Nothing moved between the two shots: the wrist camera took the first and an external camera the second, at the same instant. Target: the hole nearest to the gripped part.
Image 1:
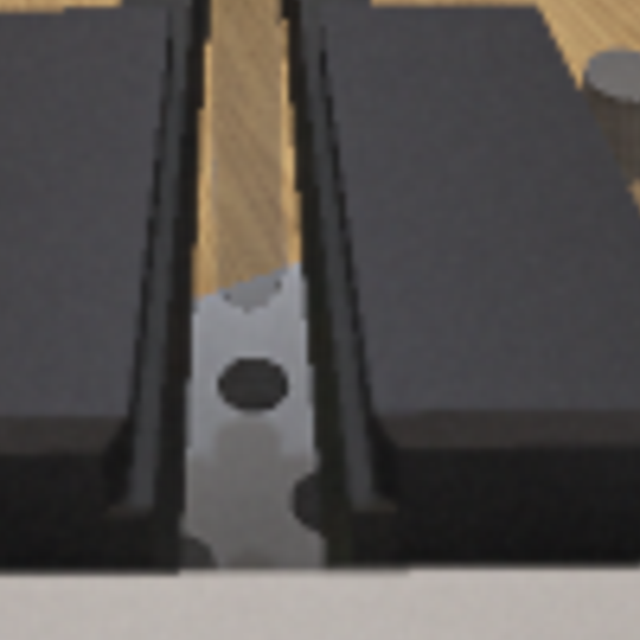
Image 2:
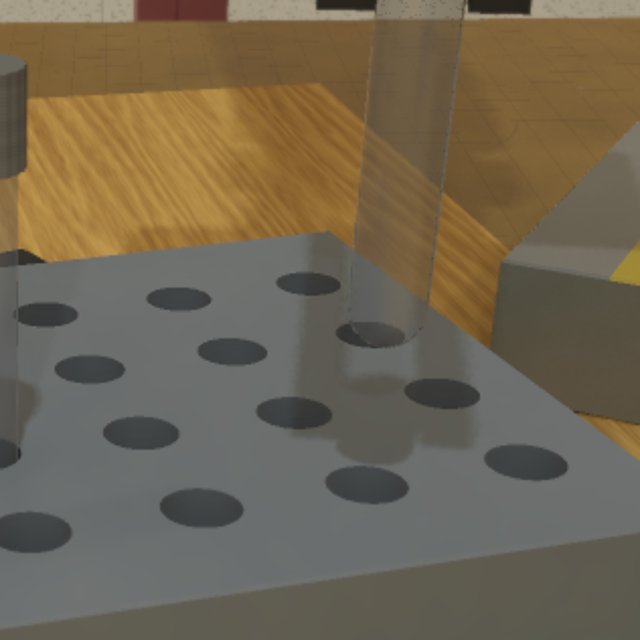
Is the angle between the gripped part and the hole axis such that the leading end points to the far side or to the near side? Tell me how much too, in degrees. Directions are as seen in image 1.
10° to the near side
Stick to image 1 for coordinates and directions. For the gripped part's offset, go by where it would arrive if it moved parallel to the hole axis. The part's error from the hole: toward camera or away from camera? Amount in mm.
Toward camera, 3.3 mm.
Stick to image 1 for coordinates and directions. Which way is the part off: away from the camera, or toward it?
toward
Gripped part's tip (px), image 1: (249, 302)
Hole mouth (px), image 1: (253, 384)
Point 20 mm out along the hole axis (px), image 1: (252, 259)
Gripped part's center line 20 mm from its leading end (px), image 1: (247, 151)
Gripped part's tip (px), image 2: (383, 341)
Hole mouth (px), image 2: (366, 484)
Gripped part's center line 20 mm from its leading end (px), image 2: (401, 179)
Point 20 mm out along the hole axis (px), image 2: (381, 320)
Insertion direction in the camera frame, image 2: [0.03, 0.90, 0.44]
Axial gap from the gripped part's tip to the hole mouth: 16.3 mm
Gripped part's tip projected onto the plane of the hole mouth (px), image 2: (371, 471)
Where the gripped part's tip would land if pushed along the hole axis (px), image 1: (249, 404)
